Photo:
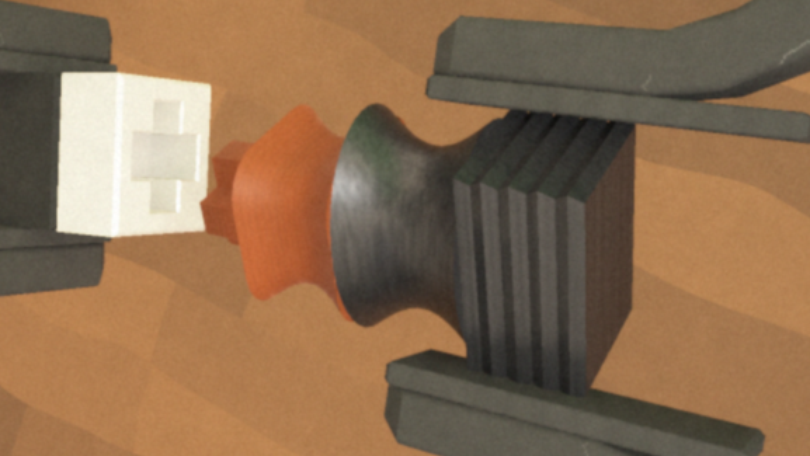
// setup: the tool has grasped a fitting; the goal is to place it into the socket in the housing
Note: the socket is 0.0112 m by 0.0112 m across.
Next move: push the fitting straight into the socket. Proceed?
No. Tilt the fitting's tail end 5° up in the image, pivoting on its tip. Turn it 30° clockwise, as seen from its tail end. Shift the fitting 3.1 mm up in the image and 0.5 mm away from the camera. Then push it straight in.

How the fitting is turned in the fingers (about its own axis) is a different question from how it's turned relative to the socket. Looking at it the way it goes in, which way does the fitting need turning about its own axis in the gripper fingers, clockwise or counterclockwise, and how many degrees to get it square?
30° clockwise

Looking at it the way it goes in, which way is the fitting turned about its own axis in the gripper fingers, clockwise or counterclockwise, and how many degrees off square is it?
30° counterclockwise

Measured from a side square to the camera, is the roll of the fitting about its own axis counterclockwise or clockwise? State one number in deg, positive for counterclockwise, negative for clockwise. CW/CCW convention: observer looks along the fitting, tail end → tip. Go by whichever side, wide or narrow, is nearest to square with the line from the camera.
36

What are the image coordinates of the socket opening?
(166, 156)

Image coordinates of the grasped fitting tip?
(228, 192)

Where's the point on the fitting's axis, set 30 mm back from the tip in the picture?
(529, 246)

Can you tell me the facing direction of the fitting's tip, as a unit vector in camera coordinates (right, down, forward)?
[-0.82, -0.17, 0.54]

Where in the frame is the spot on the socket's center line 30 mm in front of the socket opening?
(446, 170)

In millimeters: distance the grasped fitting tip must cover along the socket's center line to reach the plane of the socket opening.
8.1 mm

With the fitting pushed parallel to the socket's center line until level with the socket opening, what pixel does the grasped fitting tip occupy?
(161, 187)

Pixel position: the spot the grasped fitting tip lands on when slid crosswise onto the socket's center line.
(233, 160)
